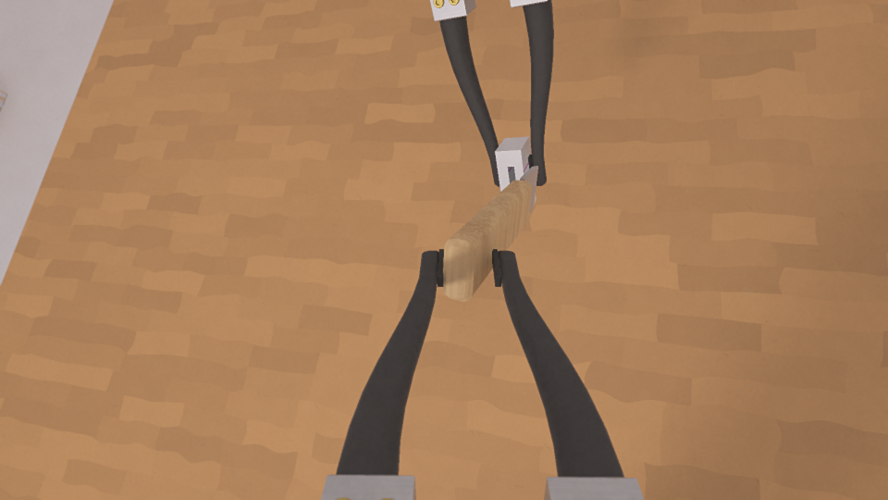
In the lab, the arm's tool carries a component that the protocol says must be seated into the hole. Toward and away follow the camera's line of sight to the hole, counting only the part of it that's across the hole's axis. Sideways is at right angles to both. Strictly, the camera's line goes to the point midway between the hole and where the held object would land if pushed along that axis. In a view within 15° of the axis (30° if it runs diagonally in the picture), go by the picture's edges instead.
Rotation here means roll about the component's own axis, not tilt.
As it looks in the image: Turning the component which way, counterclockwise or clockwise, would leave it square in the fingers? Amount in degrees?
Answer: Counterclockwise, 3°
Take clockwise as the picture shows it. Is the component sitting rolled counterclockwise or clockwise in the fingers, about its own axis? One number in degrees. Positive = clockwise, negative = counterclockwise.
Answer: 3
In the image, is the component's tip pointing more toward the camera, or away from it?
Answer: Away
